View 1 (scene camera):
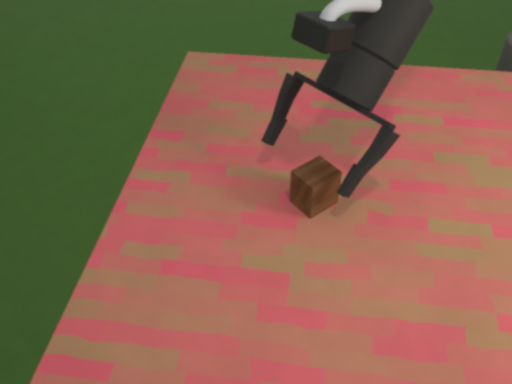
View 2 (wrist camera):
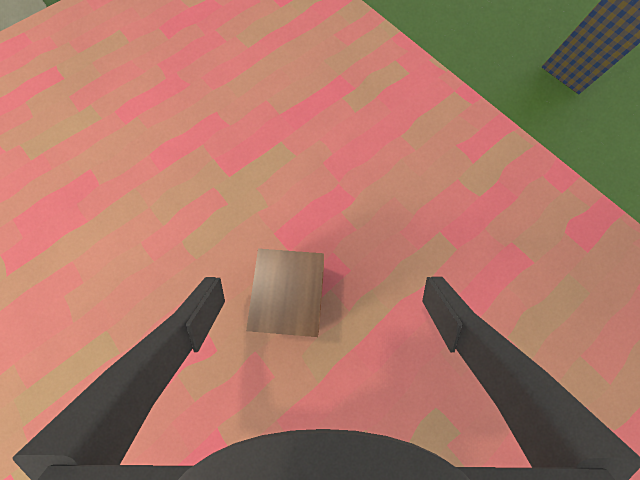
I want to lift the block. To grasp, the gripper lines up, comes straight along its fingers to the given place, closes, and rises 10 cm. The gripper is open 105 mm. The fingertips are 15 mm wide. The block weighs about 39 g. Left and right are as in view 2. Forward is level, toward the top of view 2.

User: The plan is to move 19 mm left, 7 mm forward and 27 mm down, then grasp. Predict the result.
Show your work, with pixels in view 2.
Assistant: Open fingertips: [210, 280] and [376, 280]
Their height above the table: 12 mm
Way in: clear.
The fingers overlap it by 45 mm from their tips.
Width at the pads: 36 mm
Once gripped, the pads press on it head-on.
Weight: about 39 g
Center of mass: [291, 293]
The pads can hold that.
Answer: It's held firmly, and lifts cleanly.

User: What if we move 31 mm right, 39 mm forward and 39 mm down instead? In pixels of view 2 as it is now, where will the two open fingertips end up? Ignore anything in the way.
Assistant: [293, 237] and [442, 236]

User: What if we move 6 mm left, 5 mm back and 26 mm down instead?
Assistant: [229, 300] and [399, 300]

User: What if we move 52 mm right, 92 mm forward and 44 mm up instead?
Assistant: [320, 76] and [554, 74]

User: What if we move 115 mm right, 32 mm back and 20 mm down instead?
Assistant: [435, 350] and [624, 350]

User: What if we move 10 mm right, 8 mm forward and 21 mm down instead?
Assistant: [254, 278] and [426, 277]

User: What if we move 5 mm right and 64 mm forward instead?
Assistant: [241, 179] and [420, 178]

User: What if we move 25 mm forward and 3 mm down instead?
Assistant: [229, 244] and [417, 243]
